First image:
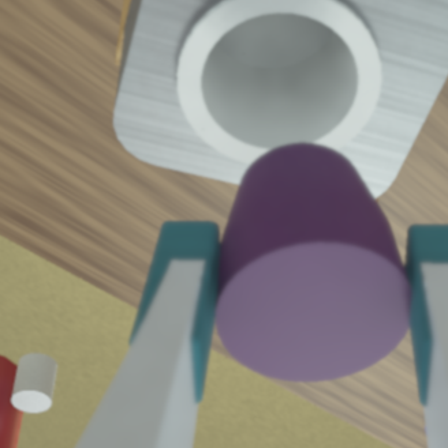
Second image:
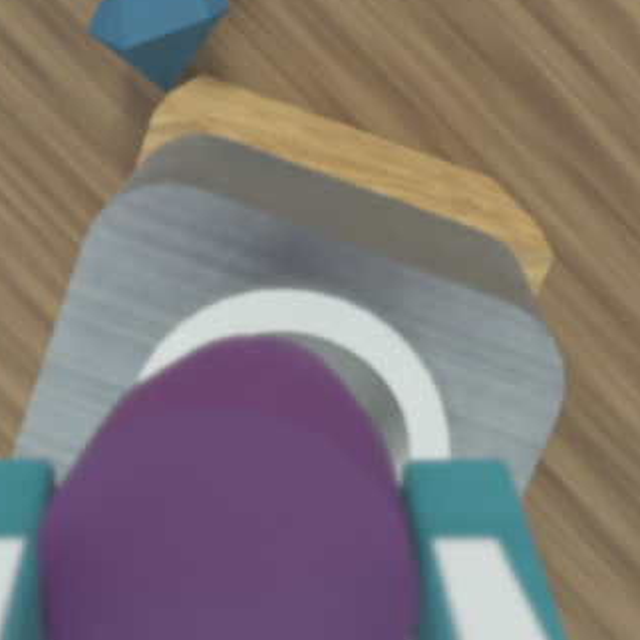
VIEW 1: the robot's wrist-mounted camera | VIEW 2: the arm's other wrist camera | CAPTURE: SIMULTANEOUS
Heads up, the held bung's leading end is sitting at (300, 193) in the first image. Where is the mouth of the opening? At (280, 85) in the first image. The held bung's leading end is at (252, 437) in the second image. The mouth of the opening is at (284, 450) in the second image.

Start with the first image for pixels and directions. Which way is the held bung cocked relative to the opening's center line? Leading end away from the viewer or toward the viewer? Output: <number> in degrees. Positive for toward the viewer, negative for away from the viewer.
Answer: 0
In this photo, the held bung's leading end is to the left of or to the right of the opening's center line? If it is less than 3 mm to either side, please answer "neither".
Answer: neither
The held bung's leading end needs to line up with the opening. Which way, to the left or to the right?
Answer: Left
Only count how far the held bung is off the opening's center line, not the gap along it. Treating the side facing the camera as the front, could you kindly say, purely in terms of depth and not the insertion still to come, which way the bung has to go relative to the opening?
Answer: Toward the front
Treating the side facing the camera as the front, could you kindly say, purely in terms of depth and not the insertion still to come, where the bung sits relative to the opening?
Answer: Behind it
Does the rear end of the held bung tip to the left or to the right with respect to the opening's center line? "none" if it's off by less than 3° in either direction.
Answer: none
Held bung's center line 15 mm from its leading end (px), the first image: (307, 250)
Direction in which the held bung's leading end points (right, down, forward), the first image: [-0.09, -0.68, 0.73]
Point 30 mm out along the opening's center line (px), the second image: (266, 581)
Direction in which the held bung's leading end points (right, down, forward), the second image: [0.10, -0.22, 0.97]
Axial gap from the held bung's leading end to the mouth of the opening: 20 mm
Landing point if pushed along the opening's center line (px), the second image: (266, 369)
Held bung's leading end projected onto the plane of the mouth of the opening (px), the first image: (292, 128)
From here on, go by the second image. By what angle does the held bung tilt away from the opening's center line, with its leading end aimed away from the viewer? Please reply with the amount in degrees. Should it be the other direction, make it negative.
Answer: 0
